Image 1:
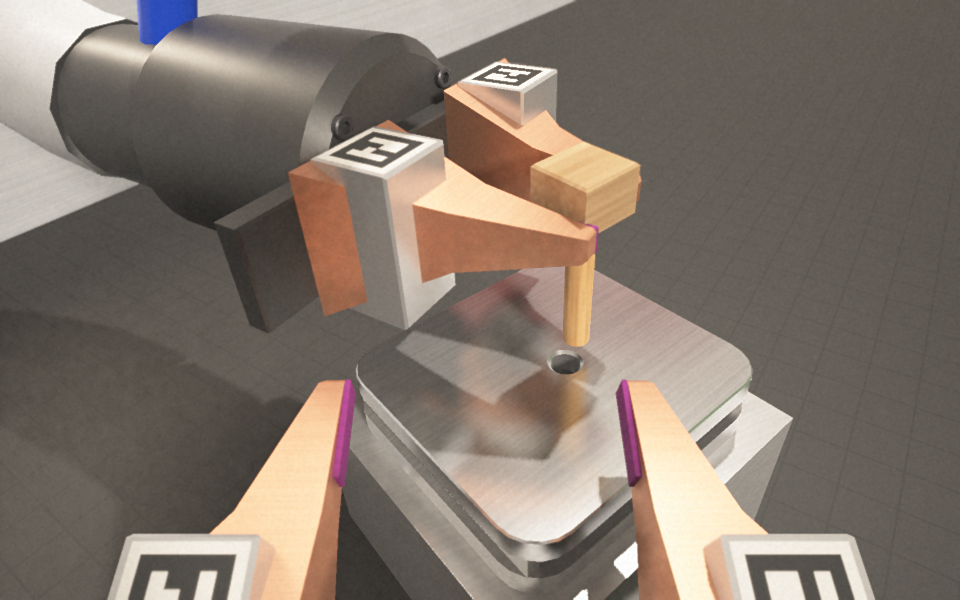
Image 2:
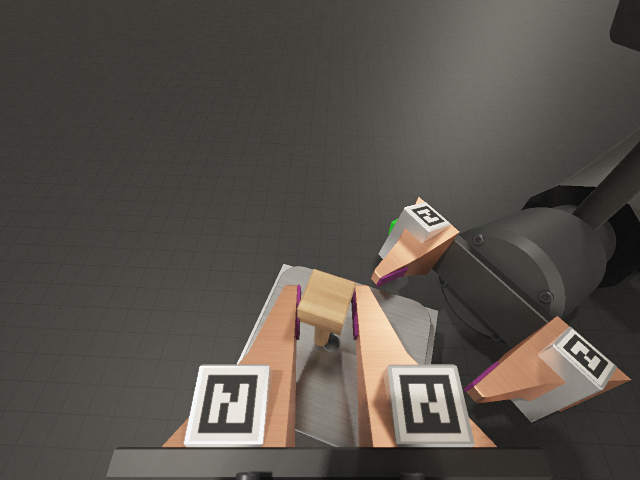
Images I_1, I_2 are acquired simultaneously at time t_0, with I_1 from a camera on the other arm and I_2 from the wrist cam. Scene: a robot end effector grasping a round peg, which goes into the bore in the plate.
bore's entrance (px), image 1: (565, 361)
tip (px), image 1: (575, 338)
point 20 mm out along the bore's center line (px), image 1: (568, 291)
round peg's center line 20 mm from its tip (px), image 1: (579, 268)
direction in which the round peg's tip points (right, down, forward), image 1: [0.07, 0.78, 0.63]
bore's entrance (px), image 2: (331, 342)
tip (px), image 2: (320, 339)
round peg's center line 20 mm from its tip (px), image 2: (323, 322)
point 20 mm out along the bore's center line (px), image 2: (333, 327)
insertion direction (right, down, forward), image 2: [0.00, 0.56, 0.83]
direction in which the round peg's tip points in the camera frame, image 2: [-0.04, 0.56, 0.82]
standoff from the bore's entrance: 3.6 mm
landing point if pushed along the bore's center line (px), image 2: (320, 341)
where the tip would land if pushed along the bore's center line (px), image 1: (575, 350)
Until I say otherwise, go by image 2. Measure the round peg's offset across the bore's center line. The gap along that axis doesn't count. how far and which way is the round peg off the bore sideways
4.7 mm left
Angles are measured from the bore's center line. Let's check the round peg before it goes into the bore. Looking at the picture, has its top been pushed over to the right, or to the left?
Right
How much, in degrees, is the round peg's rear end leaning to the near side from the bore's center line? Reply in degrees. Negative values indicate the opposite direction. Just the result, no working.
-1
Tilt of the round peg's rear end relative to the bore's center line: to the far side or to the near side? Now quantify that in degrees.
1 degree to the far side
